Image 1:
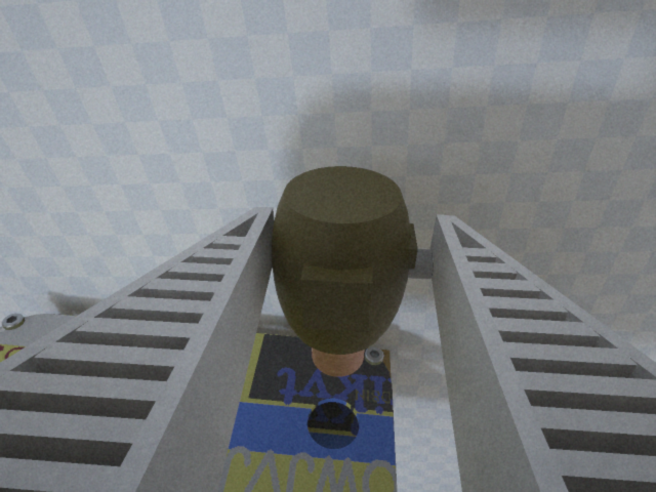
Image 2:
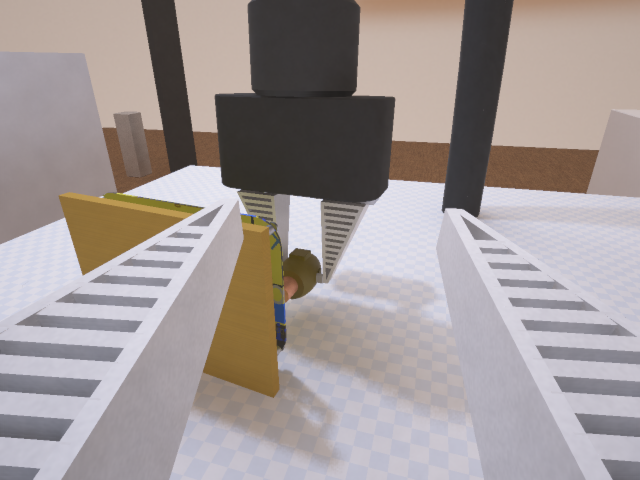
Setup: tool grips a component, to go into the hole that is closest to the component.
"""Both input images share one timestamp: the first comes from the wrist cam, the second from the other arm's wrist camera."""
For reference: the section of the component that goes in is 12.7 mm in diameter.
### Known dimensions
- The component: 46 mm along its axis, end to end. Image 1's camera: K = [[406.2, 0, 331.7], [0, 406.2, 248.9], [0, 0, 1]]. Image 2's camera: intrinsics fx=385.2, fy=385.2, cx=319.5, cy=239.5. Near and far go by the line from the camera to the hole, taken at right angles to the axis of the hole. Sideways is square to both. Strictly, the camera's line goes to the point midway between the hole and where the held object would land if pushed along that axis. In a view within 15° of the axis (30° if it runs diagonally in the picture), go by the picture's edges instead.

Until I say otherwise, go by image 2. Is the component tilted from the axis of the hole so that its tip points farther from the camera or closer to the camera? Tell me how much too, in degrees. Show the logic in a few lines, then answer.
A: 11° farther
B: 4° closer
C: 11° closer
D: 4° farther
Tip at x=279, y=294
30 mm back along its center line: x=298, y=274
If it were straight, that would be at x=300, y=272
The difference has a component of 2.4 px farther from the camera
At about 1.12 px/mm, that's 2.4 / 1.12 = 2.1 mm
Its tail end leans asin(2.1 / 30) = 4° that way, so its tip points closer to the camera
Answer: B
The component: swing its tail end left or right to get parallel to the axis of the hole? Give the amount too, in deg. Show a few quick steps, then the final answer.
Tip at x=279, y=294
30 mm back along its center line: x=298, y=274
If it were straight, that would be at x=300, y=272
The difference has a component of 0.4 px left
At about 1.44 px/mm, that's 0.4 / 1.44 = 0.3 mm
Its tail end leans asin(0.3 / 30) = 1° that way, so its tip points right
Answer: right, 1°
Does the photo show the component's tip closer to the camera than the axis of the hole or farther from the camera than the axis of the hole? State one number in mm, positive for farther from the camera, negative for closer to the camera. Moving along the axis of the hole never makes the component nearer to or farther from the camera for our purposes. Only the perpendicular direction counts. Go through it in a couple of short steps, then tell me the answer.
Image 2: tip at x=279, y=294, hole at x=259, y=310
Image 1: tip at x=337, y=356, hole at x=333, y=422
Let g be the gap along the axis, d the offset away from image 2's camera, and s the offset to the right in image 2
s ≈ 2.3 mm
In image 2 it looks 15.2 mm out along the axis: 0.73 g - 0.68 d = 15.2
In image 1 it looks 15.1 mm out along the axis: 0.46 g + 0.66 d + 0.59 s = 15.1
Solving: g = 24.4 mm, d = 3.8 mm
Answer: 3.8
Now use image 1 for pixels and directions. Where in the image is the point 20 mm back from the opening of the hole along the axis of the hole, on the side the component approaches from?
x=338, y=382
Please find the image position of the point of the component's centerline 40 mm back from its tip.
x=341, y=218
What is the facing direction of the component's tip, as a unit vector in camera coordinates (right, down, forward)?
[-0.01, 0.80, 0.60]
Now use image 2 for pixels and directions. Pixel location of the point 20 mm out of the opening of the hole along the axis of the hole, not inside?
x=277, y=292
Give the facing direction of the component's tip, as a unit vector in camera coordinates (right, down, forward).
[-0.35, 0.35, -0.87]
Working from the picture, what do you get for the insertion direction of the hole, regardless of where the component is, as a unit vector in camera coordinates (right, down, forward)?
[-0.40, 0.39, -0.83]
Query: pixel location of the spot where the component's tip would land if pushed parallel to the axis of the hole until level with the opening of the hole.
x=259, y=316
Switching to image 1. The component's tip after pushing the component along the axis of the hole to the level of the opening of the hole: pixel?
x=332, y=407
